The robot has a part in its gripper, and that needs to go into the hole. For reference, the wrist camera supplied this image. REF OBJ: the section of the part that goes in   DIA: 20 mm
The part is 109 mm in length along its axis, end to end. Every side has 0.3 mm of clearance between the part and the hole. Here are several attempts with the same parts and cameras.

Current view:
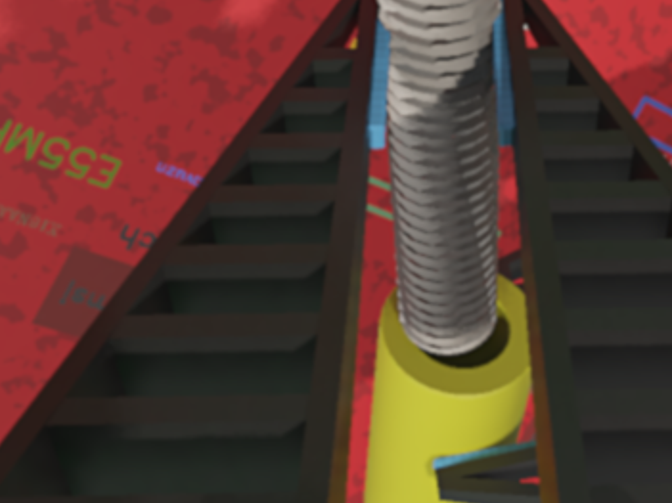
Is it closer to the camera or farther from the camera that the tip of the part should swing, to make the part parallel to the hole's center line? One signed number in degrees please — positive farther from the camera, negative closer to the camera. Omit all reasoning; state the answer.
-1
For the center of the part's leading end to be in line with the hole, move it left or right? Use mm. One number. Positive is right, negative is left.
+3
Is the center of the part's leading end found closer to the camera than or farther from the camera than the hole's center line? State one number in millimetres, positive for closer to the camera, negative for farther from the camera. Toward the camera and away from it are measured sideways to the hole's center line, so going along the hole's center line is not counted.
0
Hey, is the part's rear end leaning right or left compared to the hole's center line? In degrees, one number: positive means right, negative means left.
-6
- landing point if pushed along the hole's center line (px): (447, 322)

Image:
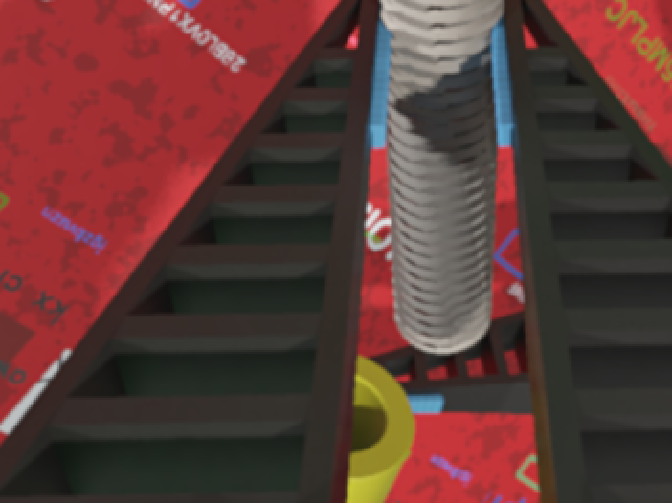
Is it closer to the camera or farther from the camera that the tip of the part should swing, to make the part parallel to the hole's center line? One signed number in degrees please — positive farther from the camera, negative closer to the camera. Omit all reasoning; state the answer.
-13
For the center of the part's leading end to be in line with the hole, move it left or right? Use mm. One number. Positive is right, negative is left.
-11
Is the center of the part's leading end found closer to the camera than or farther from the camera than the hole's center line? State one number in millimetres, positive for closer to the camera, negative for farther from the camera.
-4
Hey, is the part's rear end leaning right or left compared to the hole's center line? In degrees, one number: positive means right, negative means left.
-17
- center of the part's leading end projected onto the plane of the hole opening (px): (392, 419)
